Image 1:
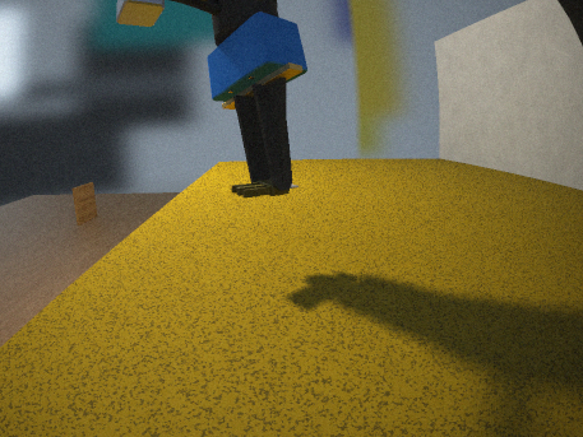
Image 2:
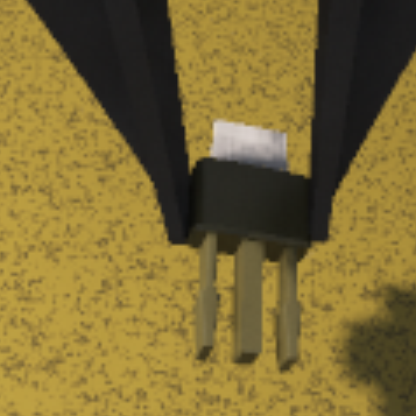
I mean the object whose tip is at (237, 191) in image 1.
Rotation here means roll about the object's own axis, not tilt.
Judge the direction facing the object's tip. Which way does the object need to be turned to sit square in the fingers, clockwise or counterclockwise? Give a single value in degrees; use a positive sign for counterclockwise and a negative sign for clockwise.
+19
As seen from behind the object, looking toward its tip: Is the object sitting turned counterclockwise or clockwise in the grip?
counterclockwise
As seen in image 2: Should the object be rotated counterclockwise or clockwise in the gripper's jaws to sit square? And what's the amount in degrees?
19 degrees counterclockwise
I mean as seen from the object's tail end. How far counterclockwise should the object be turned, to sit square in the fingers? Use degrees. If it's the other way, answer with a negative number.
-19
